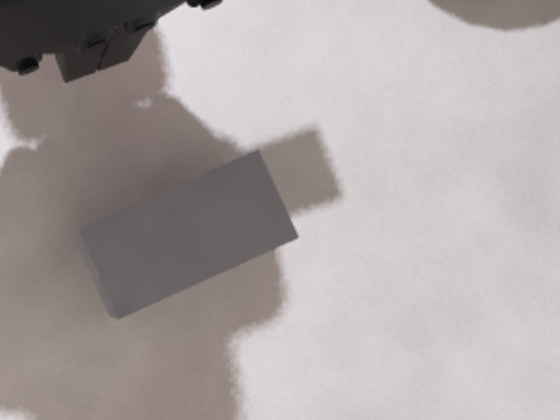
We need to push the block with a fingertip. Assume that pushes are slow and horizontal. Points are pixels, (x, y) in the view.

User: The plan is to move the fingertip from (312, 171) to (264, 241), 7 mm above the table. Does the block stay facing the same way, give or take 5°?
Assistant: No.
